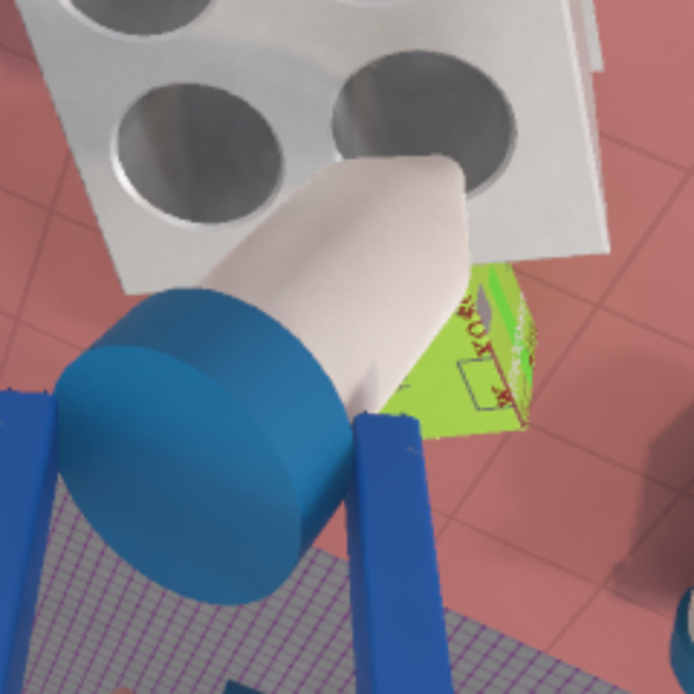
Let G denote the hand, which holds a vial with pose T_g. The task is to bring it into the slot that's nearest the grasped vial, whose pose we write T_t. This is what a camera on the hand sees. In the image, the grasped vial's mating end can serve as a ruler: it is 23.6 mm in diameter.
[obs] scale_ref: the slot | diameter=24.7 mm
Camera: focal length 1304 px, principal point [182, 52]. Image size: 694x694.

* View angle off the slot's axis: 33°
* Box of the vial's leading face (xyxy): [422, 155, 463, 194]
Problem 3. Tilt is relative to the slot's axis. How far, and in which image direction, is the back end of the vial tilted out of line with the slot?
20° to the left
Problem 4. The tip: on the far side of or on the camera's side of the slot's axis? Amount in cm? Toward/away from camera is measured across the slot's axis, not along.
0.3 cm to the far side
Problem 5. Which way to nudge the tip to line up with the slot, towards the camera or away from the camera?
Towards
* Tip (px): [442, 175]
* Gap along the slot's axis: 0.5 cm
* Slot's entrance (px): [419, 131]
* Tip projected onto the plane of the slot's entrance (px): [444, 152]
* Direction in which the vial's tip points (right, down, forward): [0.53, -0.34, 0.78]
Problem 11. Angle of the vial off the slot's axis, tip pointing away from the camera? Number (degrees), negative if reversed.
6
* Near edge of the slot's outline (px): [426, 54]
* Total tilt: 21°
